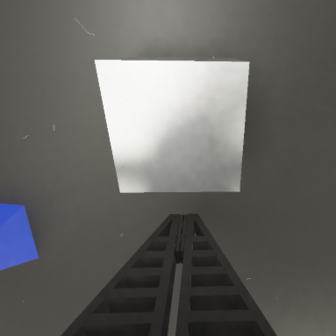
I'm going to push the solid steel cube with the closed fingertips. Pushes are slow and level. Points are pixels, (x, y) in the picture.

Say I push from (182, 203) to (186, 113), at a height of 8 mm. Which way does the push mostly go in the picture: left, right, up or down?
up

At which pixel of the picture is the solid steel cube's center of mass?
(182, 117)

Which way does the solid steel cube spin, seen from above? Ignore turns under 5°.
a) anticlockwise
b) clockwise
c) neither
c
